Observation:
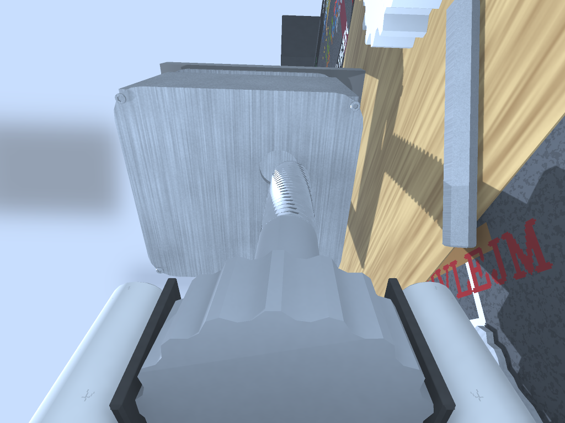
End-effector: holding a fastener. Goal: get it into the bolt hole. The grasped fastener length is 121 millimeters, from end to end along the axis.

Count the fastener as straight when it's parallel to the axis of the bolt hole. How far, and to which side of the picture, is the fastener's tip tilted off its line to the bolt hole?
2.0° to the right
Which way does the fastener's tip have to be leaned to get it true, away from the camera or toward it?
Toward
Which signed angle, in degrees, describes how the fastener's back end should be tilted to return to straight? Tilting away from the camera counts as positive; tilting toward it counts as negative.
+5.1°
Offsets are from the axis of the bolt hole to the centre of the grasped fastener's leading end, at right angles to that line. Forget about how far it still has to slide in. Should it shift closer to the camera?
Yes
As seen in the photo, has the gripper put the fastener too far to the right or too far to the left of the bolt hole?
It has put it too far to the right.
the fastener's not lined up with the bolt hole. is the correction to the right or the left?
to the left
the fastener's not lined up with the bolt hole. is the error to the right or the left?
to the right
